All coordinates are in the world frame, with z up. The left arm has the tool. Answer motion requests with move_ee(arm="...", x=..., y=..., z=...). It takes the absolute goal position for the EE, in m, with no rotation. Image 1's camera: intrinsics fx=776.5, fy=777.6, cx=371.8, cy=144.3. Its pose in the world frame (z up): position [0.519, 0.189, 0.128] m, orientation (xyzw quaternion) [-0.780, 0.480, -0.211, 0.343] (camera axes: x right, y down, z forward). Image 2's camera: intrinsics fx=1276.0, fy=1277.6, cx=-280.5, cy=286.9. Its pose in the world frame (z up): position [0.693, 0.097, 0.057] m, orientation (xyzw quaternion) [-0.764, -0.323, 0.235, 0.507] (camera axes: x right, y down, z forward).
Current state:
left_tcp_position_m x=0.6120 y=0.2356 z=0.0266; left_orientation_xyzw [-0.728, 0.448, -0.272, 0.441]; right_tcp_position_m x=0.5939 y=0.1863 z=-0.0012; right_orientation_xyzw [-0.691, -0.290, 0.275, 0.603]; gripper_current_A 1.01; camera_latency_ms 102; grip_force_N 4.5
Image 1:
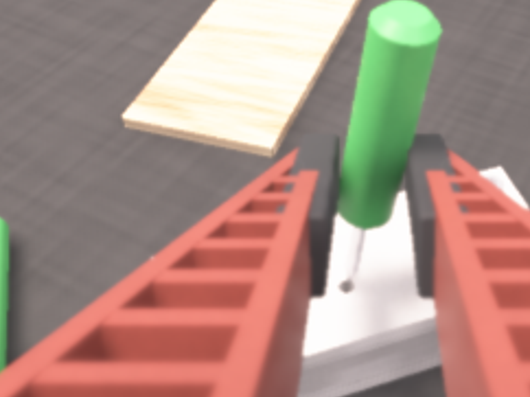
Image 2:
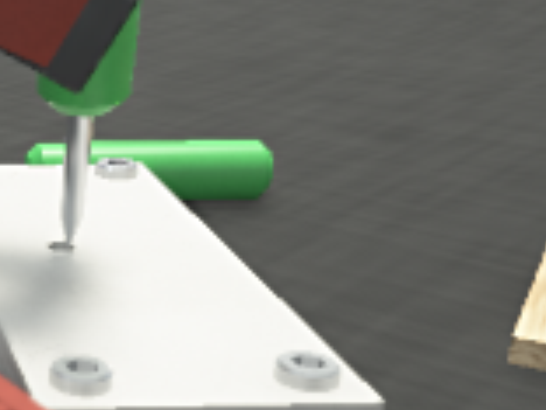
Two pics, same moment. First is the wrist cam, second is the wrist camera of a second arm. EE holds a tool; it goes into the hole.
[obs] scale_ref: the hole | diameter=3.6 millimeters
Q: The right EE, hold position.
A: move_ee(arm="right", x=0.5939, y=0.1863, z=-0.0012)

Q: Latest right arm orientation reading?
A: [-0.691, -0.290, 0.275, 0.603]

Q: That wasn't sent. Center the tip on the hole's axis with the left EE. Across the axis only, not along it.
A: move_ee(arm="left", x=0.6109, y=0.2355, z=0.0266)
